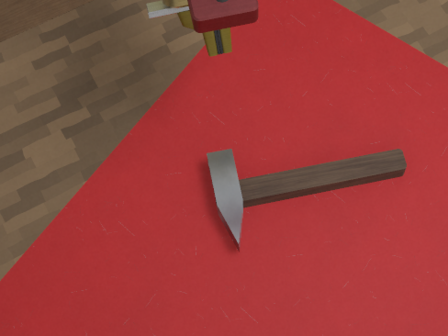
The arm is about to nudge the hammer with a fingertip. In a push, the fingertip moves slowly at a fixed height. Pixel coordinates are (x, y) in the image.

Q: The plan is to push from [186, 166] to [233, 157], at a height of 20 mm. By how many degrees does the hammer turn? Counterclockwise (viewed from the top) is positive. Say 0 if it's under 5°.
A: -35
